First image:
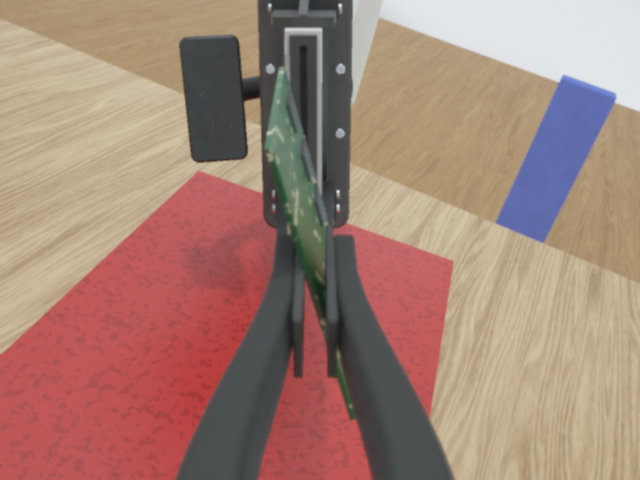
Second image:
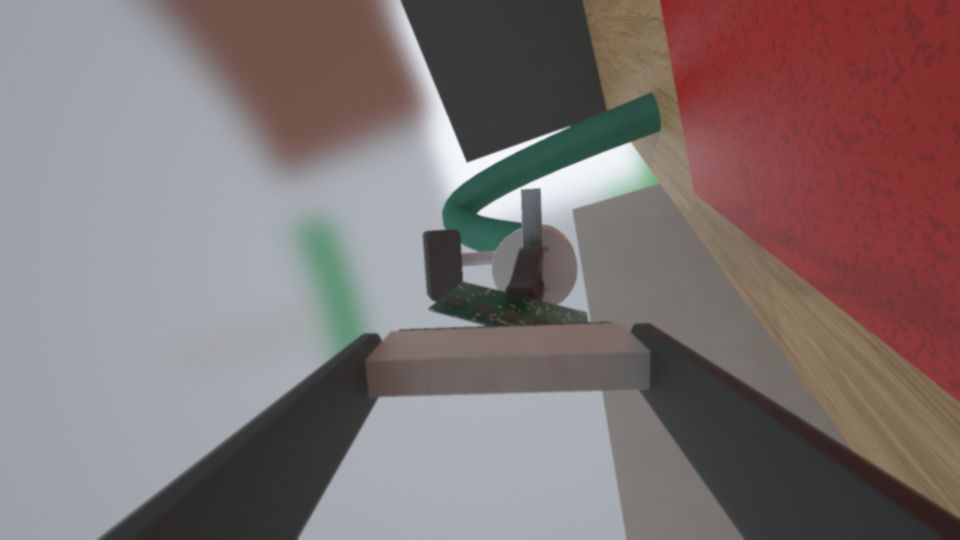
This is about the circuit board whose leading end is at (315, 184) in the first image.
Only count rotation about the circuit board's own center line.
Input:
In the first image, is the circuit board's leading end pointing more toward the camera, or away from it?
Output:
away
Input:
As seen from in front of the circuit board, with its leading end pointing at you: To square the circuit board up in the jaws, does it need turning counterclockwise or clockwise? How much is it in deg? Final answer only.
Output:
15° counterclockwise
